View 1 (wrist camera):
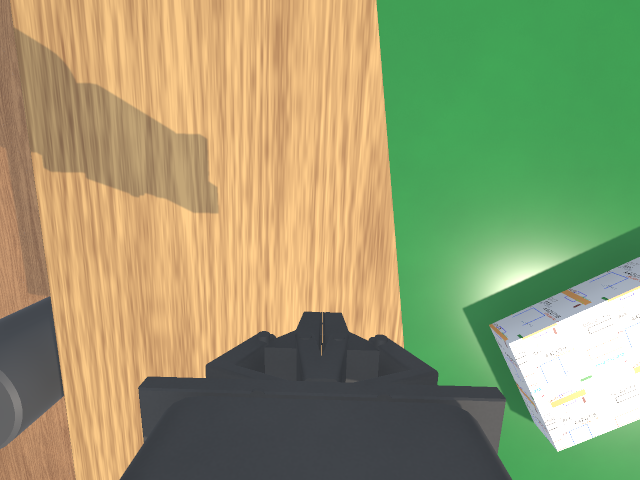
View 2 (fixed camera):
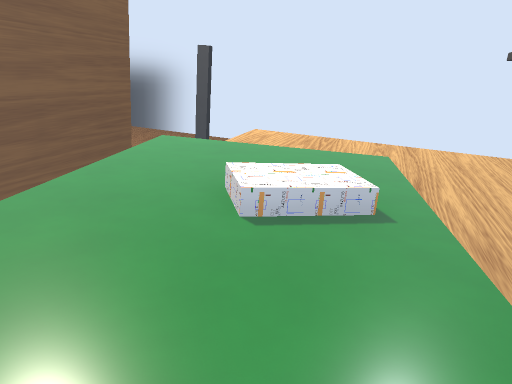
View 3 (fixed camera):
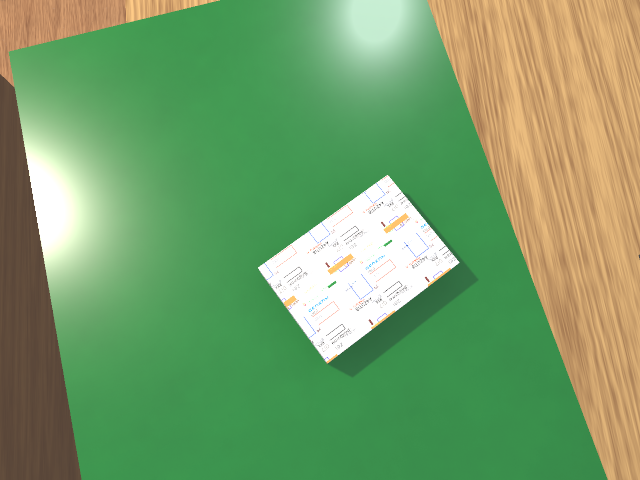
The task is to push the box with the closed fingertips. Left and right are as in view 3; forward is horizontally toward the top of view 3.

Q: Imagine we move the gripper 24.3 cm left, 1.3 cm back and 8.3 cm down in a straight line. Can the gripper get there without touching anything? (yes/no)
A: no
